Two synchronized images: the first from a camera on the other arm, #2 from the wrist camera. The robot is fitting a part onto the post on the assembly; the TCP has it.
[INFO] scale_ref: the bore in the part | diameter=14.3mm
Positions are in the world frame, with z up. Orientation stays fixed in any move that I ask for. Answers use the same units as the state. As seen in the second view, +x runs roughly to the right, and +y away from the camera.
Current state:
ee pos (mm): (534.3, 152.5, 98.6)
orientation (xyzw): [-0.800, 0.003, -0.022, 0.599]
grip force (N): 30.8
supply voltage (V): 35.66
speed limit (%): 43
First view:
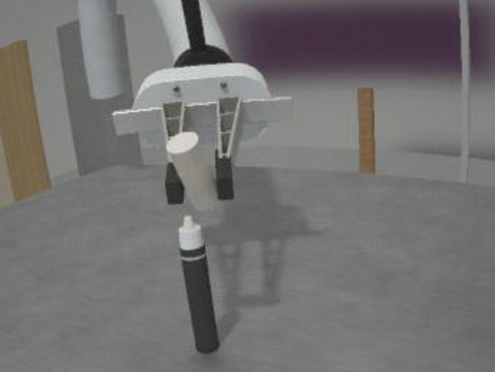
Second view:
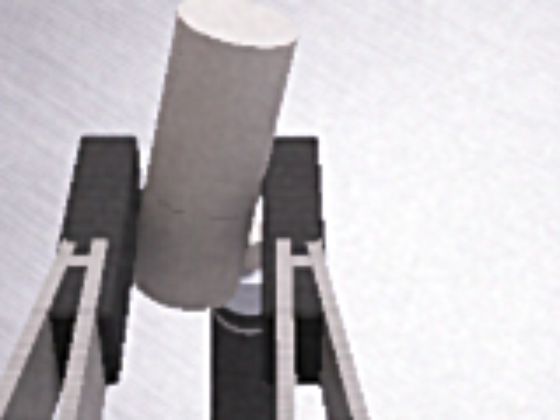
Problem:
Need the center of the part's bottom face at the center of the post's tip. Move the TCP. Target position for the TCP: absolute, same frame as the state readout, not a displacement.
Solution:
(545.3, 163.4, 93.3)
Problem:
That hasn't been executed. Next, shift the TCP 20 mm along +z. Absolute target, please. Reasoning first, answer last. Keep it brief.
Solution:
Now at (534.3, 152.5, 98.6)
Move by (0.0, 0.0, 20.0)
x: 534.3 + 0.0 = 534.3
y: 152.5 + 0.0 = 152.5
z: 98.6 + 20.0 = 118.6
So: (534.3, 152.5, 118.6)
